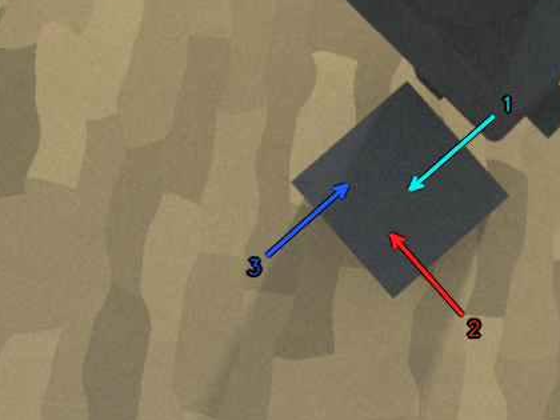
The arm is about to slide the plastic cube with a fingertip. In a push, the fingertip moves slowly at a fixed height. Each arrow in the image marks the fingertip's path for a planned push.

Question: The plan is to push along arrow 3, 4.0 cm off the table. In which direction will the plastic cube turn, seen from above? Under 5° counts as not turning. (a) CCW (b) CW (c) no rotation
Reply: b
